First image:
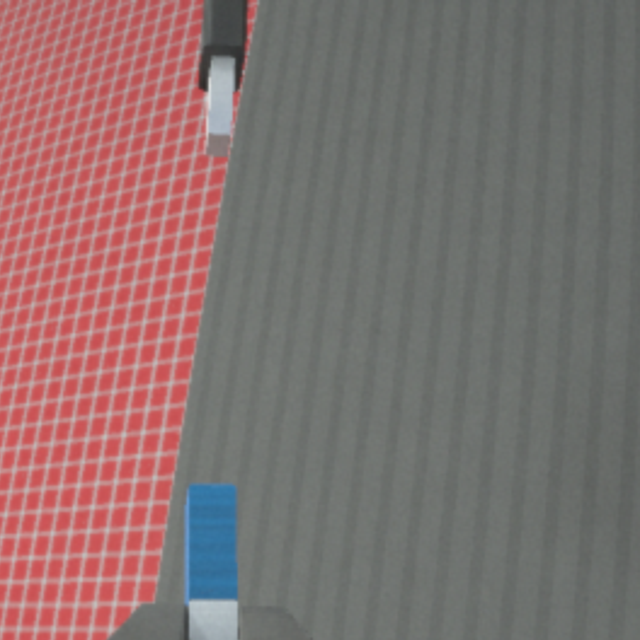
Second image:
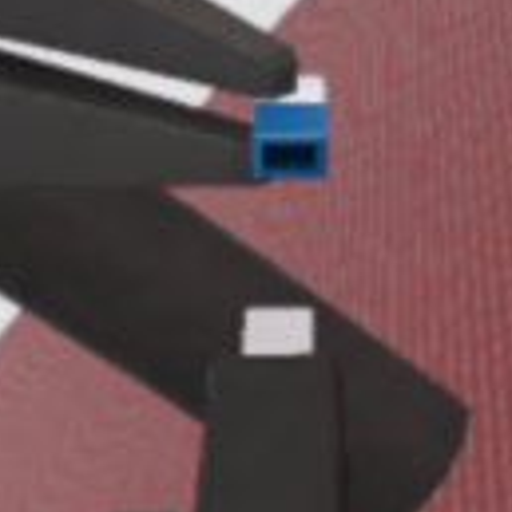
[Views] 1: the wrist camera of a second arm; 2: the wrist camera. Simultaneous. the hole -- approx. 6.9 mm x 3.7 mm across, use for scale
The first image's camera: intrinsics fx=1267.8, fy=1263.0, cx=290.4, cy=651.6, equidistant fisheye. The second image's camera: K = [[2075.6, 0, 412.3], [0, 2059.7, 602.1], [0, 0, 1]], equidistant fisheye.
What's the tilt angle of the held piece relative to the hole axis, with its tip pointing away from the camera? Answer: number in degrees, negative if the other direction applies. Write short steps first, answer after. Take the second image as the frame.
Tip at (279, 324)
30 mm back along its center line: (274, 455)
If it were straight, that would be at (280, 445)
The difference has a component of 10.7 px further from the camera
At about 10.01 px/mm, that's 10.7 / 10.01 = 1.1 mm
Its back end leans asin(1.1 / 30) = 2° that way, so its tip points nearer to the camera
Answer: -2
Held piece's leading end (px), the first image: (217, 145)
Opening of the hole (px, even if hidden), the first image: (210, 494)
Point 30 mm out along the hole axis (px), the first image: (209, 299)
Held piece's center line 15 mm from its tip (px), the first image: (221, 68)
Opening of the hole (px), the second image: (289, 157)
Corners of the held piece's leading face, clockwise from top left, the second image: (246, 309), (312, 308), (312, 339), (247, 340)
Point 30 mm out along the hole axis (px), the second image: (291, 232)
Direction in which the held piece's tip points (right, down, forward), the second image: [-0.04, -0.52, 0.86]
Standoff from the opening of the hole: 56.5 mm
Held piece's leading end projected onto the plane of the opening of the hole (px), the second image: (278, 166)
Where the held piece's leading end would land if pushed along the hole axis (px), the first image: (219, 491)
